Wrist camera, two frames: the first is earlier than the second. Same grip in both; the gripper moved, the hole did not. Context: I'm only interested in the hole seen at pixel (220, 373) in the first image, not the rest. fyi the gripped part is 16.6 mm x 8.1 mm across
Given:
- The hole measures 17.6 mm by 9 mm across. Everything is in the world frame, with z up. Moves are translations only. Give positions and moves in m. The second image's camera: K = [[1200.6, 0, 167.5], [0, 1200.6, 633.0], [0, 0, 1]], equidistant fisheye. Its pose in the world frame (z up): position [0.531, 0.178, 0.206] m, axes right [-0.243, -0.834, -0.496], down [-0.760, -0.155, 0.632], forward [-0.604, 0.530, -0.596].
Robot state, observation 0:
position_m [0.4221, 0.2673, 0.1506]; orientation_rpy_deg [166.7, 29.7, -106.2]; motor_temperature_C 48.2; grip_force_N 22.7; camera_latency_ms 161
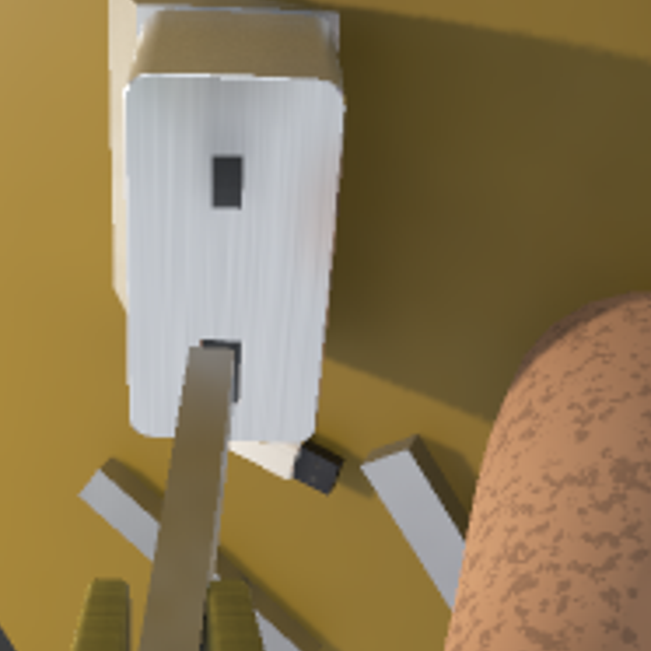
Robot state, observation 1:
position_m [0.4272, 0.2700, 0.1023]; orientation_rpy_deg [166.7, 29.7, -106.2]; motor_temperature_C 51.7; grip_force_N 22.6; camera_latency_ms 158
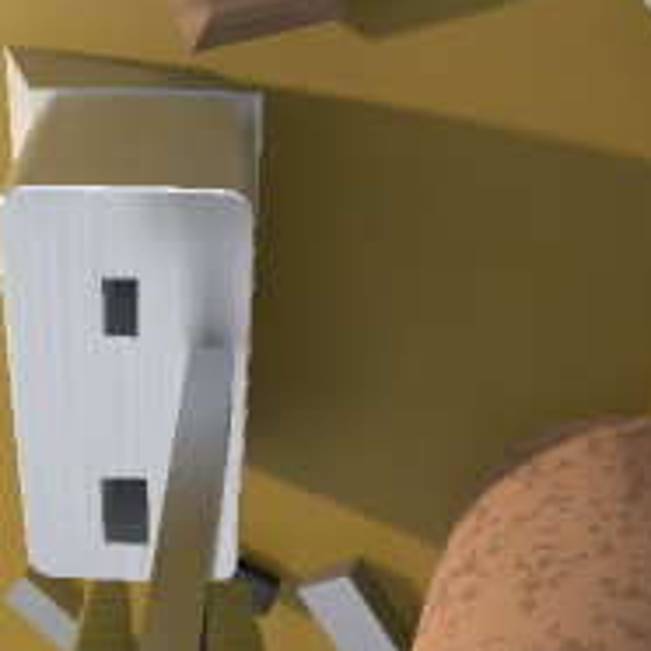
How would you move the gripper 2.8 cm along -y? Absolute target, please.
[0.4272, 0.2420, 0.1023]
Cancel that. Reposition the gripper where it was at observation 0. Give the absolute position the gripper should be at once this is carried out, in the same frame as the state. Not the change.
[0.4221, 0.2673, 0.1506]
